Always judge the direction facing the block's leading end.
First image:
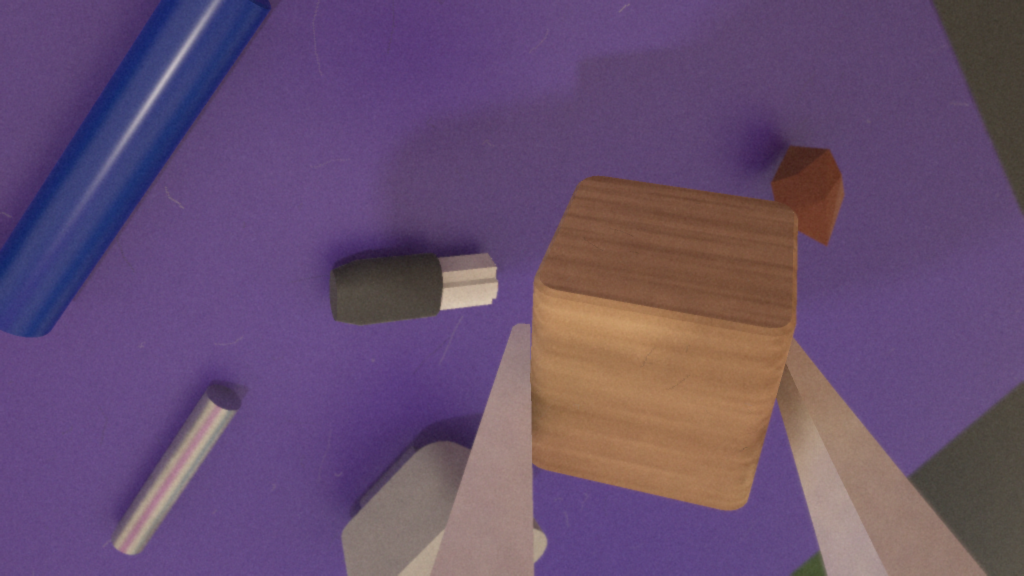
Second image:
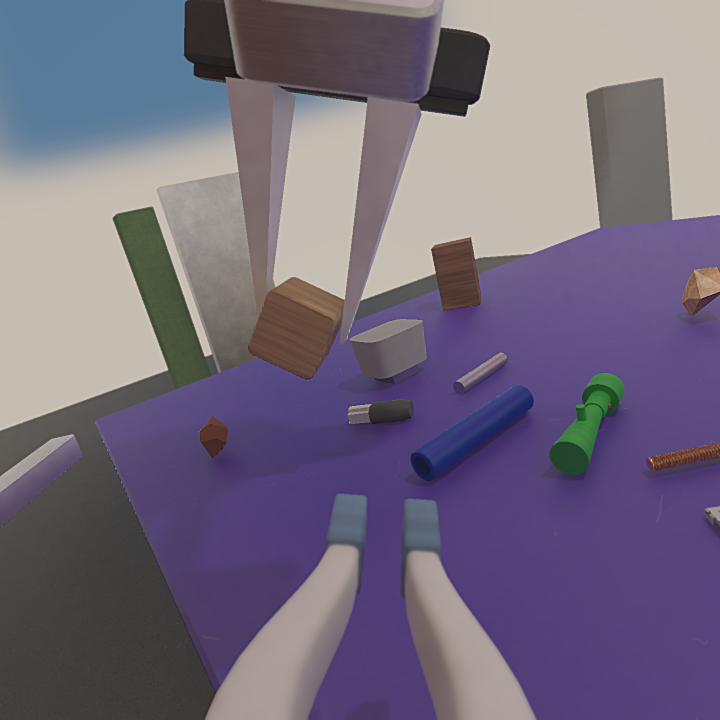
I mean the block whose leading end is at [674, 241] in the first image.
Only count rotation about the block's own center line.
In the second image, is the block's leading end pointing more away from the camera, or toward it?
toward
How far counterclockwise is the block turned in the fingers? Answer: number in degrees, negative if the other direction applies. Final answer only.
-15
